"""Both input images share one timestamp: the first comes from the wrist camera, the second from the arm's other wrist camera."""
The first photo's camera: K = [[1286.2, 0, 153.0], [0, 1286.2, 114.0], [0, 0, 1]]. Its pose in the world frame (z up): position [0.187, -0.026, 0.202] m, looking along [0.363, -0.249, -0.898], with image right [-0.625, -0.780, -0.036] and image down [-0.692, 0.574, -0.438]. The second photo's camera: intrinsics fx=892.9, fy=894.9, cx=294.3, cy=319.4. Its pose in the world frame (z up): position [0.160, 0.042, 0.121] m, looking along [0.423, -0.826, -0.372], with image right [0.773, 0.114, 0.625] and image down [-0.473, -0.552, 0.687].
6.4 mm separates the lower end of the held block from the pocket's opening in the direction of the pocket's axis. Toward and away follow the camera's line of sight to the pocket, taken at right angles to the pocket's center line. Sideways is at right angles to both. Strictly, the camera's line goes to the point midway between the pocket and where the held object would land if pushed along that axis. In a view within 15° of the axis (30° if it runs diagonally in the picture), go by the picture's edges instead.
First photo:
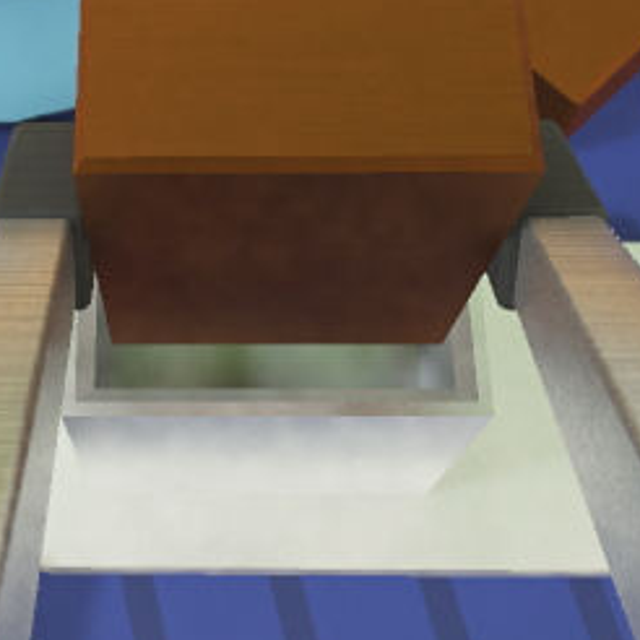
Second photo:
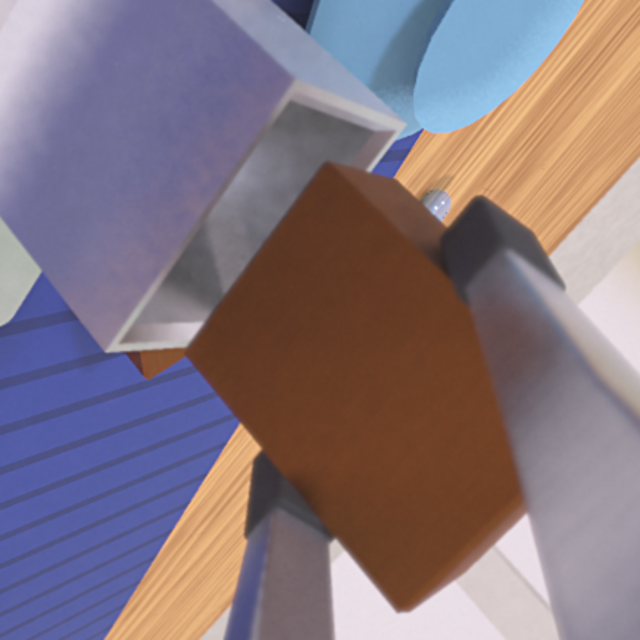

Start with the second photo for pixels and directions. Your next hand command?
It's lined up and straight, so slide it straight in.
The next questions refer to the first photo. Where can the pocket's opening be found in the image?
(271, 272)
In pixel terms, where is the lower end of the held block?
(272, 255)
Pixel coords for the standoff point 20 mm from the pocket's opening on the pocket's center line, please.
(280, 208)
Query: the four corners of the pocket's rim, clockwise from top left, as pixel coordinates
(99, 169), (438, 167), (459, 384), (92, 384)
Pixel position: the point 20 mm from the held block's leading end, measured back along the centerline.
(282, 186)
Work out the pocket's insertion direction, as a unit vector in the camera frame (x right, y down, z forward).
[0.04, 0.44, 0.90]
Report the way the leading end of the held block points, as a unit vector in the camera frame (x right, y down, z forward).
[0.03, 0.44, 0.90]
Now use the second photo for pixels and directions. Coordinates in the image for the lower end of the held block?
(288, 260)
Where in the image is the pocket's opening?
(262, 233)
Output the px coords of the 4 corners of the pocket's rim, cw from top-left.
(294, 107), (383, 138), (237, 329), (134, 334)
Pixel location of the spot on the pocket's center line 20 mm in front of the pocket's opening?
(346, 324)
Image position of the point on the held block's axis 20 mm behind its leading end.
(376, 354)
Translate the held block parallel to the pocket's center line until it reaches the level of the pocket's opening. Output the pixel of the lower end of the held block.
(261, 232)
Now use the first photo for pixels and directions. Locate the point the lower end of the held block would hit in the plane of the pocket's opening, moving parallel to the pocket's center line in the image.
(270, 274)
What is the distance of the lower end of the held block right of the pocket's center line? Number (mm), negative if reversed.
0
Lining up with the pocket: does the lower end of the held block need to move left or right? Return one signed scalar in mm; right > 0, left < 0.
0
